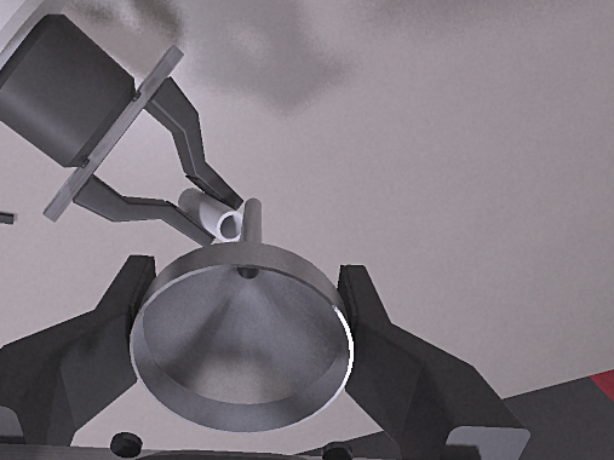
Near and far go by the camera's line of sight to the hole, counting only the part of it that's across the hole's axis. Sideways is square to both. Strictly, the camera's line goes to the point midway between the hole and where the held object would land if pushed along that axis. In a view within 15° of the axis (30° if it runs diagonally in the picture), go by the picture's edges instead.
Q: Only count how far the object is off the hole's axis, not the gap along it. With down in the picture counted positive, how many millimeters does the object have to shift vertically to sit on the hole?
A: 12.1 mm

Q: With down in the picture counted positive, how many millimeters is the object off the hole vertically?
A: -12.1 mm

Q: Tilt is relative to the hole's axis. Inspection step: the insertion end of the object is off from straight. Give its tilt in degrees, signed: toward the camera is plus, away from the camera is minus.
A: -22.5°

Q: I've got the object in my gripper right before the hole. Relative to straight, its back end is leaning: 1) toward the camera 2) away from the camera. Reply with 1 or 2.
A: 1

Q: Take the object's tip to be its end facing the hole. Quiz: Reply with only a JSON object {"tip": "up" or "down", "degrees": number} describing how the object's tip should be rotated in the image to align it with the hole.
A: {"tip": "down", "degrees": 22.8}

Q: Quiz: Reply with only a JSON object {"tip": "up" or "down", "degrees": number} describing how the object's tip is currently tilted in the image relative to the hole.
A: {"tip": "up", "degrees": 22.8}

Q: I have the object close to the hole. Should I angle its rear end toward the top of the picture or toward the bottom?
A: Top

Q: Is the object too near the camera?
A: Yes

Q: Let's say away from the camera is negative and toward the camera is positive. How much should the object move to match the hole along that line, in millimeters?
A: -10.2 mm
